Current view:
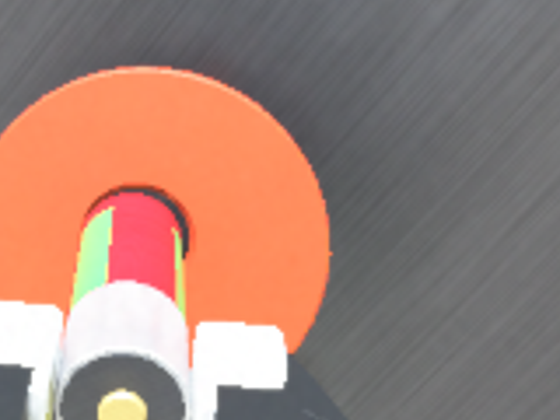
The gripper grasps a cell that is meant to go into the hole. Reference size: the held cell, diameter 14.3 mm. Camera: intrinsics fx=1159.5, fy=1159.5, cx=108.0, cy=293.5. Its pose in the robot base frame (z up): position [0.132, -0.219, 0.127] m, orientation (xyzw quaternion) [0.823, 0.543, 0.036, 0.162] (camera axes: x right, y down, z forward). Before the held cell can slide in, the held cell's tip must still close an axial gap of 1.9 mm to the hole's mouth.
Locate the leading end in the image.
[131, 240]
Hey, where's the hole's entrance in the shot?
[137, 240]
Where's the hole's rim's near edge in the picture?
[155, 193]
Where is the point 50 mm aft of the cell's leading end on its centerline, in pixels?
[122, 410]
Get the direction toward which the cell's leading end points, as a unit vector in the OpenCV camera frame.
[0.04, -0.39, 0.92]
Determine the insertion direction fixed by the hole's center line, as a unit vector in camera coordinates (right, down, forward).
[0.12, -0.30, 0.95]
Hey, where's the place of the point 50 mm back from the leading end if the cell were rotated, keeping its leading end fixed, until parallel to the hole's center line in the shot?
[82, 369]
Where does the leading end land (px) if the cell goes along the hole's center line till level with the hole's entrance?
[132, 237]
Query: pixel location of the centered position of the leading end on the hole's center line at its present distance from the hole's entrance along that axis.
[136, 244]
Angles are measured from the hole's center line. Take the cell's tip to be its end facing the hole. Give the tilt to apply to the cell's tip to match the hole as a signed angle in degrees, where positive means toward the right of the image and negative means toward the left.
+6°
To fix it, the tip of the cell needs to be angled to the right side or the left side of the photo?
It needs to be angled to the right side.
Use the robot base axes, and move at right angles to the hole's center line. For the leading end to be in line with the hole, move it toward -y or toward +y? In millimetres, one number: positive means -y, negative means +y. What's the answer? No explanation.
0
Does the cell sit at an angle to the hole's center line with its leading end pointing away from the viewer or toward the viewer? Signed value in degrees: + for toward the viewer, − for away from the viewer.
3
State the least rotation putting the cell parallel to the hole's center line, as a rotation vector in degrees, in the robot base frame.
[2, -7, 0]
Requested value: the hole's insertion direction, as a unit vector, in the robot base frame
[0.00, 0.00, -1.00]
